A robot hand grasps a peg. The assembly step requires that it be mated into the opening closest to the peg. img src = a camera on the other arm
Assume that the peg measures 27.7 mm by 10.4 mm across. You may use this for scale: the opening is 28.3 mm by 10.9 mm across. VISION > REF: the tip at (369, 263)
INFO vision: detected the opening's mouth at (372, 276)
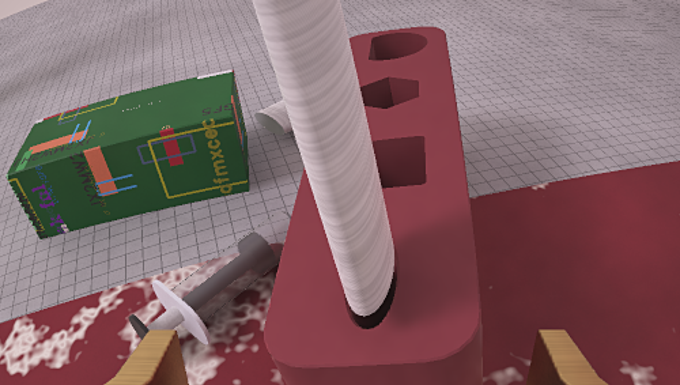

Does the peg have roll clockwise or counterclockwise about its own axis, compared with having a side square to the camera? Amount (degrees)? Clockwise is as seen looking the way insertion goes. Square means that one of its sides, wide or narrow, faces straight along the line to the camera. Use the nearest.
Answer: 14° clockwise
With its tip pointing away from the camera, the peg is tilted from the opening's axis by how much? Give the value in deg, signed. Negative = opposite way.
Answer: 0
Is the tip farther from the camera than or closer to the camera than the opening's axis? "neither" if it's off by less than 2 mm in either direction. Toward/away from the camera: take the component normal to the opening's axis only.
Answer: closer
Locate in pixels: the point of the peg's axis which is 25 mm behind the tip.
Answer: (343, 163)
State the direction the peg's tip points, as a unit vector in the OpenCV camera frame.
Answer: [0.19, 0.62, 0.76]
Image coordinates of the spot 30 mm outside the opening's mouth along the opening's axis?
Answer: (343, 164)
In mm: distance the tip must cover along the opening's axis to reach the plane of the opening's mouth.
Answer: 7.9 mm
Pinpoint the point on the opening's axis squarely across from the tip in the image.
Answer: (365, 250)
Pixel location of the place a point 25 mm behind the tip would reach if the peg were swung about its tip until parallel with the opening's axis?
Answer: (343, 163)
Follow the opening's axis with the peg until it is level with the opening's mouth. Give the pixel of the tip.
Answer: (375, 289)
